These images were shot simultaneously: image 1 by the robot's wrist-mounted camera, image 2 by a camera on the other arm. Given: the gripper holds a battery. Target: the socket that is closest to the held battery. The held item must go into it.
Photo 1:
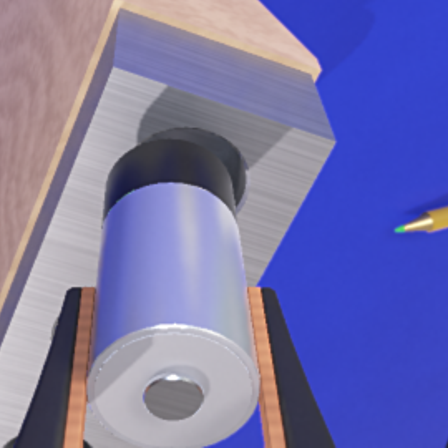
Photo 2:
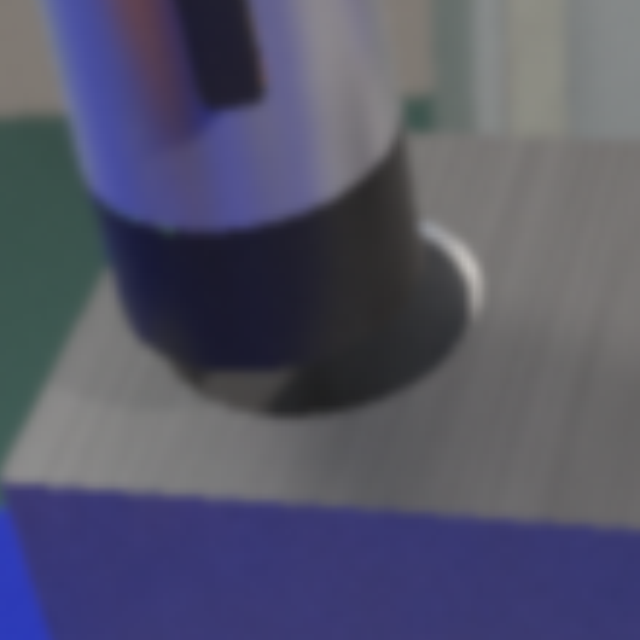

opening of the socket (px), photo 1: (184, 183)
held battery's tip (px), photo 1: (168, 192)
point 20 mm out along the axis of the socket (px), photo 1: (187, 245)
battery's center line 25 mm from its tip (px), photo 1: (170, 276)
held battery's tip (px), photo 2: (272, 274)
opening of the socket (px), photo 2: (319, 307)
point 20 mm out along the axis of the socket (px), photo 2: (280, 121)
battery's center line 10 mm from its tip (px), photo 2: (252, 179)
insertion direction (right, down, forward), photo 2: [0.13, 0.78, 0.61]
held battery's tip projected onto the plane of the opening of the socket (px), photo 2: (287, 339)
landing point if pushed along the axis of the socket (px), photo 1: (168, 171)
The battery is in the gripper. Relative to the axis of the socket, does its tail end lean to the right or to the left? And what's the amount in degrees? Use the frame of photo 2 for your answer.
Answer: 0°
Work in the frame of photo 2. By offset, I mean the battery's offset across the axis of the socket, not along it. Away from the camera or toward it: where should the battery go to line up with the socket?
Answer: Away from it
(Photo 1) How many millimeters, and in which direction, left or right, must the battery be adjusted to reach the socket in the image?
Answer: 3.4 mm, right
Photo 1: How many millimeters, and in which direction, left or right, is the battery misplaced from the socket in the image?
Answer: 3.4 mm, left
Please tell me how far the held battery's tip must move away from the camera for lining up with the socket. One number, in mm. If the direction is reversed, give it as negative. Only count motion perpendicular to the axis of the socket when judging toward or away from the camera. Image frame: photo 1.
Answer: 3.3
